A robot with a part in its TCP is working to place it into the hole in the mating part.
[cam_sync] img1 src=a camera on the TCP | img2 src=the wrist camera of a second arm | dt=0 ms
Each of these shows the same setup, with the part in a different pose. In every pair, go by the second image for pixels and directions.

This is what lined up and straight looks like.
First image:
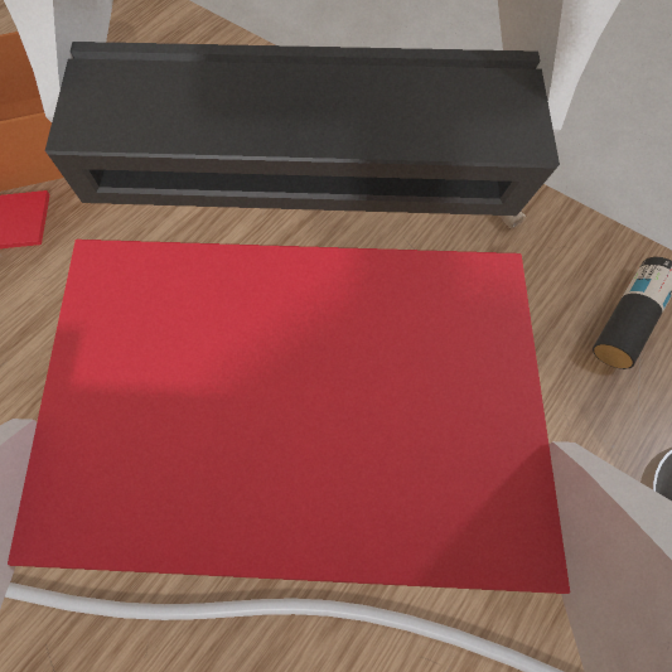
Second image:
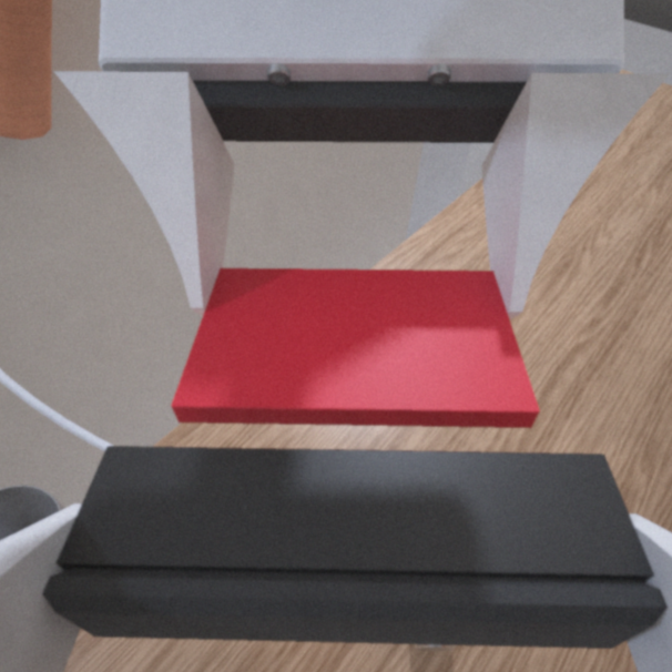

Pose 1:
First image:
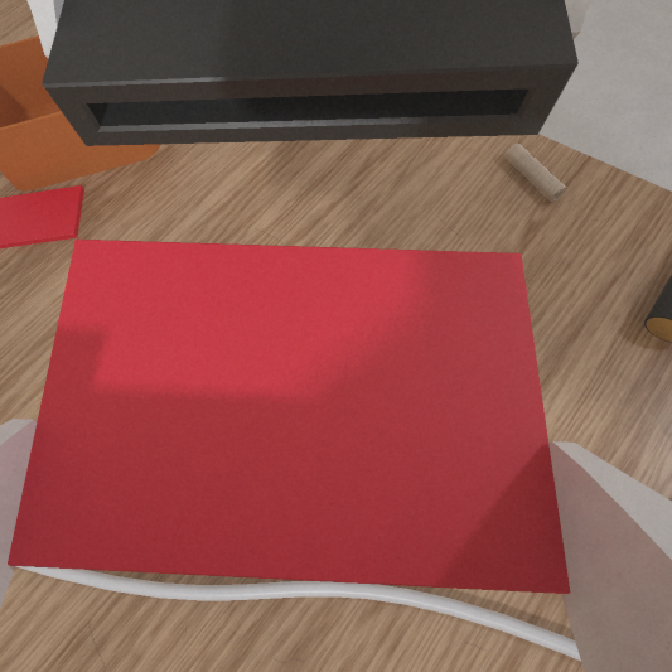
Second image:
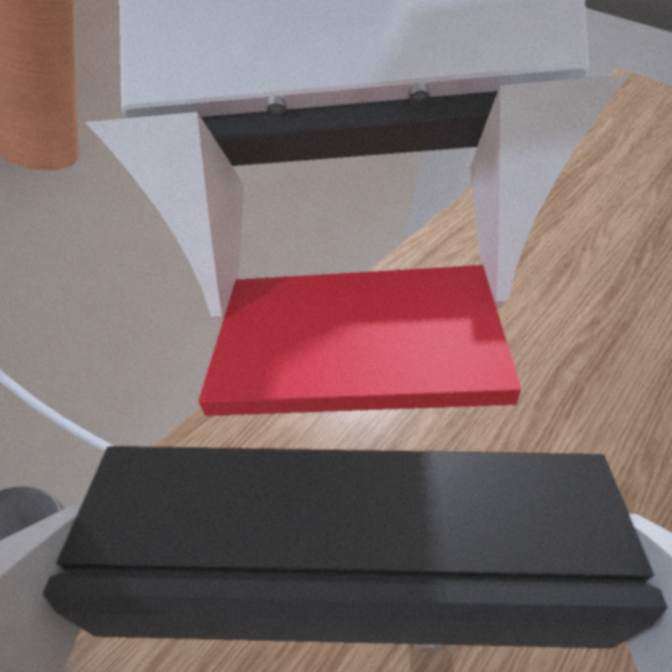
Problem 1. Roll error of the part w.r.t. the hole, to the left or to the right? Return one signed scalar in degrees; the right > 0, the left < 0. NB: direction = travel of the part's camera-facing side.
-5
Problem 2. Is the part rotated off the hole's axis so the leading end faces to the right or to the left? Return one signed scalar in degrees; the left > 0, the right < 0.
0
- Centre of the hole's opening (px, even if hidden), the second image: x=353, y=473
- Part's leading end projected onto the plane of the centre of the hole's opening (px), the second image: x=355, y=494

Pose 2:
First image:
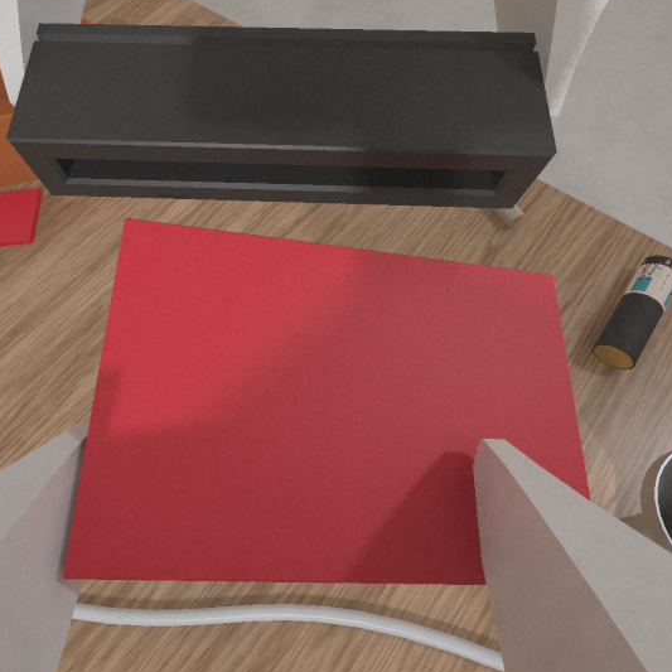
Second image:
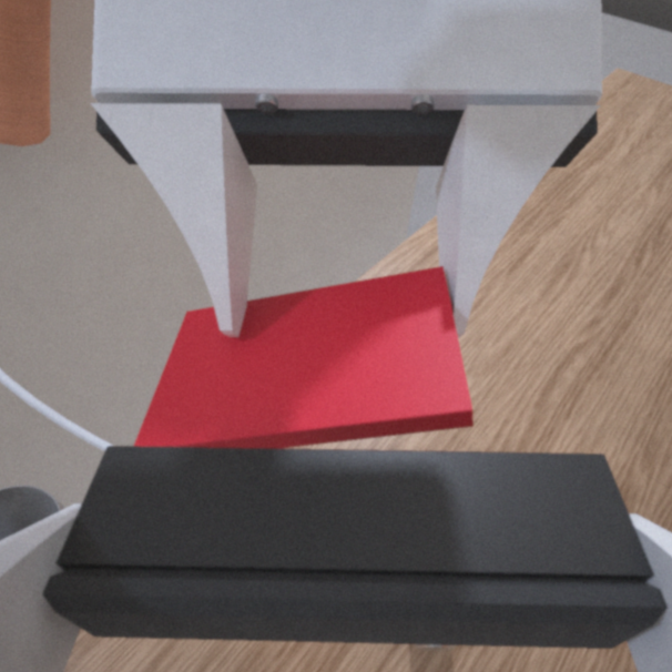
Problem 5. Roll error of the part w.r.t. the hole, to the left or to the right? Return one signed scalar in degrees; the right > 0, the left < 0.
-13
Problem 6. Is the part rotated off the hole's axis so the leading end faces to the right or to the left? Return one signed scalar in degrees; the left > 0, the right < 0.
0
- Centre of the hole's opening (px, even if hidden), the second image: x=353, y=473
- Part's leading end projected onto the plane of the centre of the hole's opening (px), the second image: x=288, y=487

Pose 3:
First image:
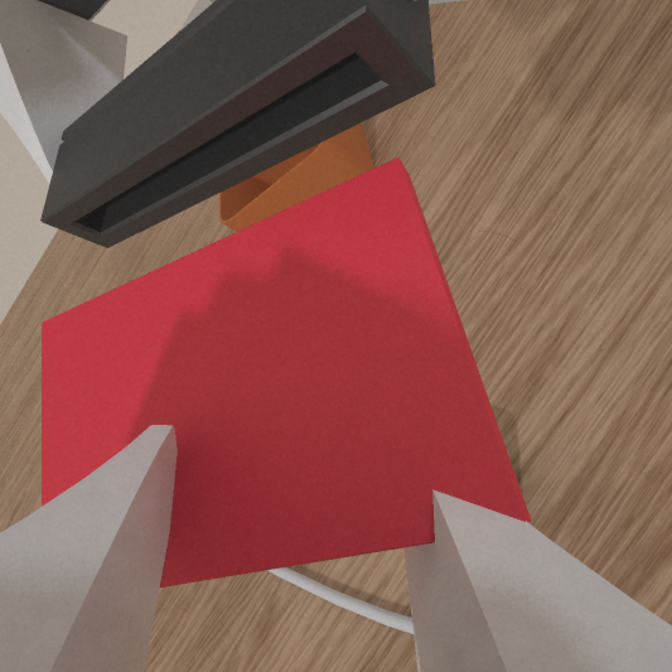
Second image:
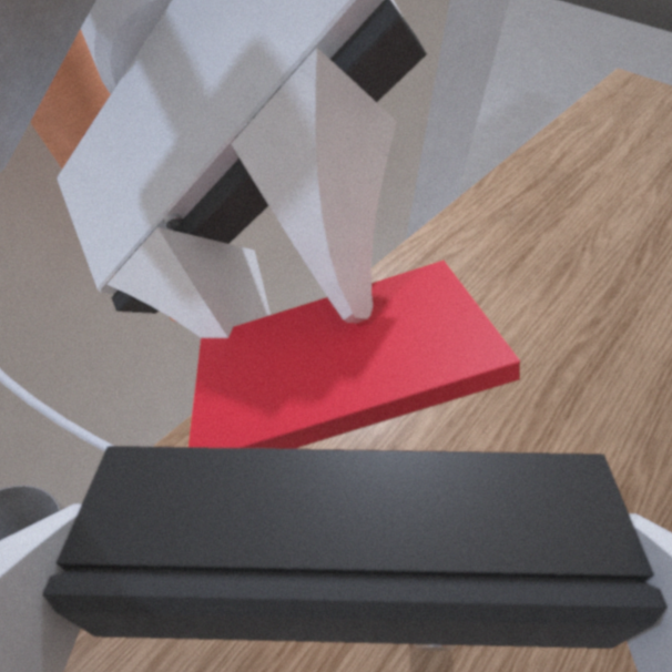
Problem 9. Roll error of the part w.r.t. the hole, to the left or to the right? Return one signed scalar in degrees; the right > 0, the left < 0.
-13
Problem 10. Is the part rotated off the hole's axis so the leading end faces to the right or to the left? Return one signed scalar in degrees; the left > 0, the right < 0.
-11
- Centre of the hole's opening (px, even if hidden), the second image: x=353, y=473
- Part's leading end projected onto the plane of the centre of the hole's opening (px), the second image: x=353, y=485

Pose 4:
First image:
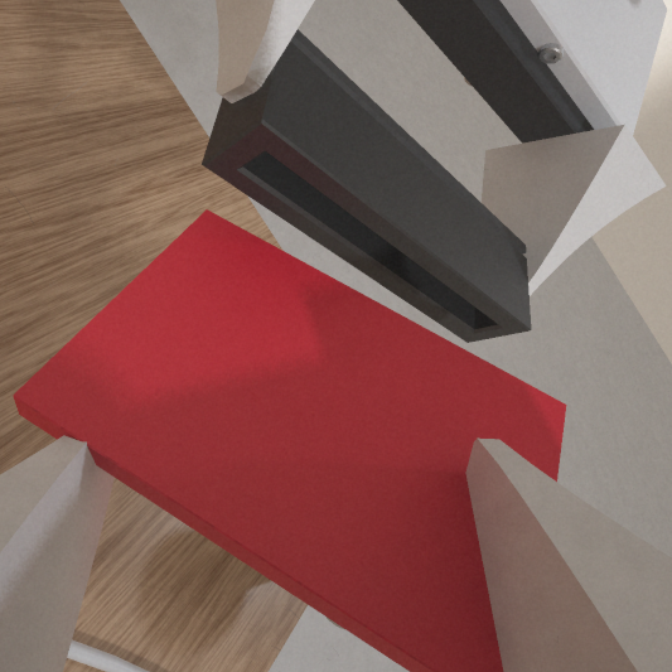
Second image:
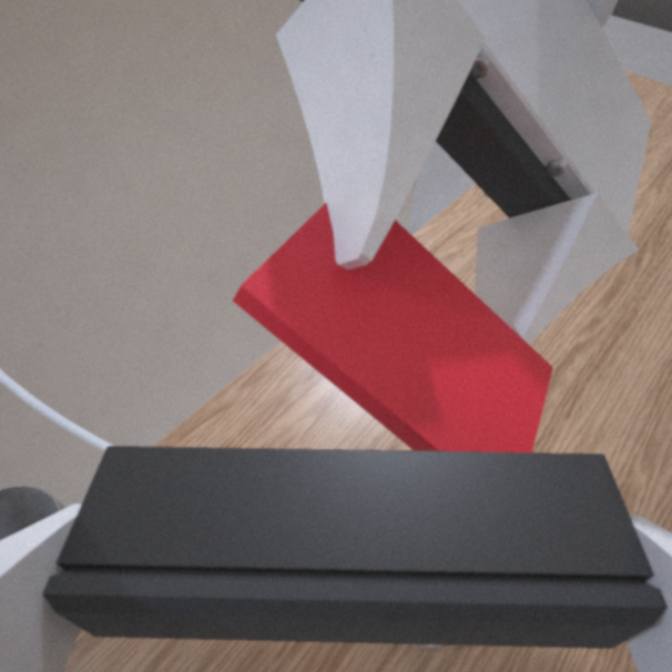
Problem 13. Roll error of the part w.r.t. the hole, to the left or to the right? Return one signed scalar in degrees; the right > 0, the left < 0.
33
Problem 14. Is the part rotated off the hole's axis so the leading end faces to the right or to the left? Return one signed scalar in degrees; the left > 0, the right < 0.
24
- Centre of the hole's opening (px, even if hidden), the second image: x=353, y=473
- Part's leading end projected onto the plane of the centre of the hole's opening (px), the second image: x=381, y=472
